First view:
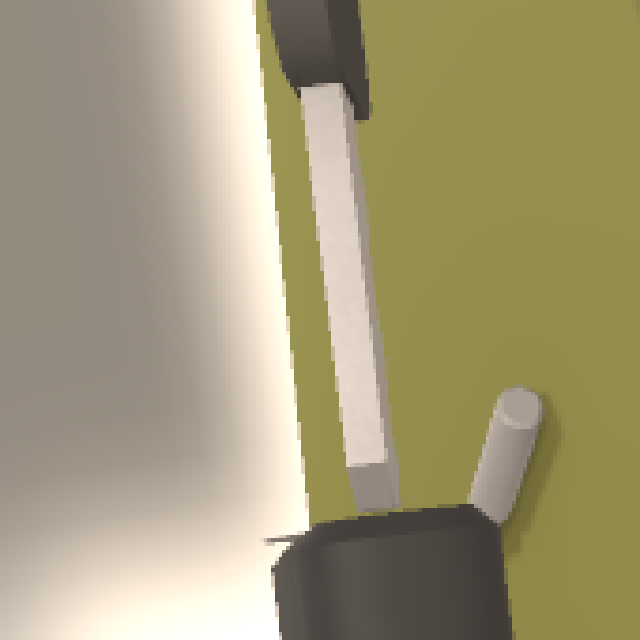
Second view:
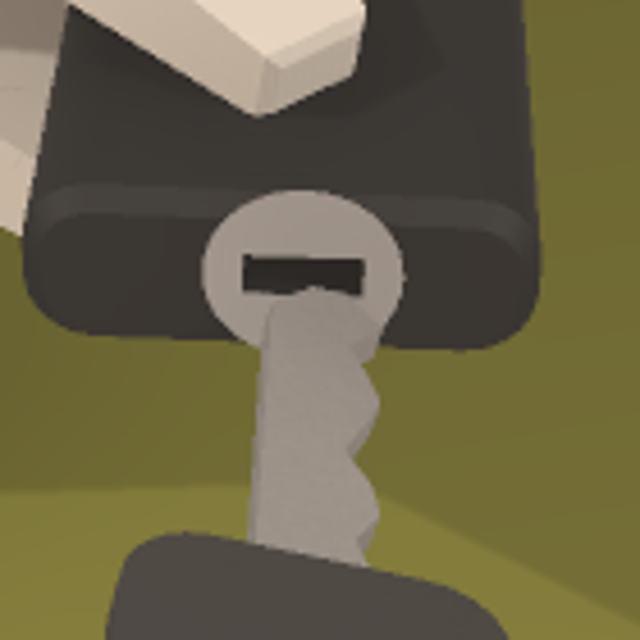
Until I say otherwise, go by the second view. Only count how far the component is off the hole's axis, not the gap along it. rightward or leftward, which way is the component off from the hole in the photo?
rightward
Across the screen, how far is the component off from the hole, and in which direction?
1.6 mm to the right
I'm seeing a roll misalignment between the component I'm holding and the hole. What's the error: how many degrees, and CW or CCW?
12.9° CW
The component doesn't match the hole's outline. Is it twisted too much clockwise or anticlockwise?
clockwise
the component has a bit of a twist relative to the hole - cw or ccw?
cw
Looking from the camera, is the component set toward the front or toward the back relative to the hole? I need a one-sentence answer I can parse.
It is set toward the back.
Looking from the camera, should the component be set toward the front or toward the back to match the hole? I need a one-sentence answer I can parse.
It should be set toward the front.
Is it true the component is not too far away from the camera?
No
